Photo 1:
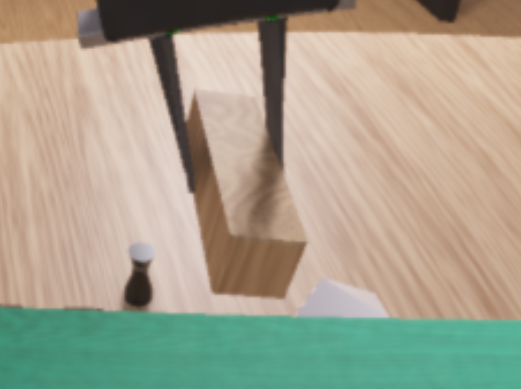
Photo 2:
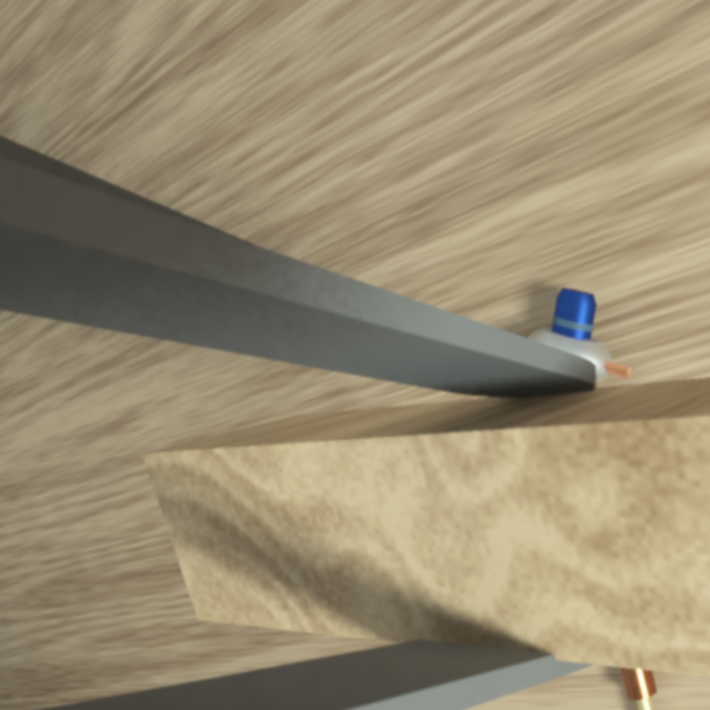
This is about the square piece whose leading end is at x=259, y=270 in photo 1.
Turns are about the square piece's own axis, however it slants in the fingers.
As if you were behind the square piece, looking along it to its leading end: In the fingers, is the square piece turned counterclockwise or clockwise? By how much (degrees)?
18° counterclockwise
